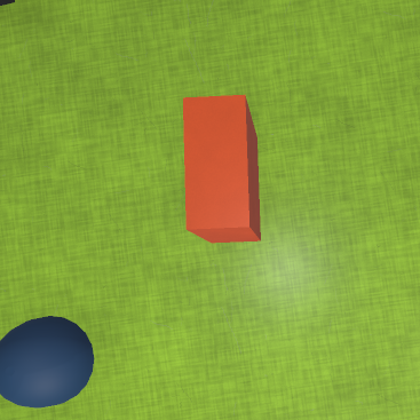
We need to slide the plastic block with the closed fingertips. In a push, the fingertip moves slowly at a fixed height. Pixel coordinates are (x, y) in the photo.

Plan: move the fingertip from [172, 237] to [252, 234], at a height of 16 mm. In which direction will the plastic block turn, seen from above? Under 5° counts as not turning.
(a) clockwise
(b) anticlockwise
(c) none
b
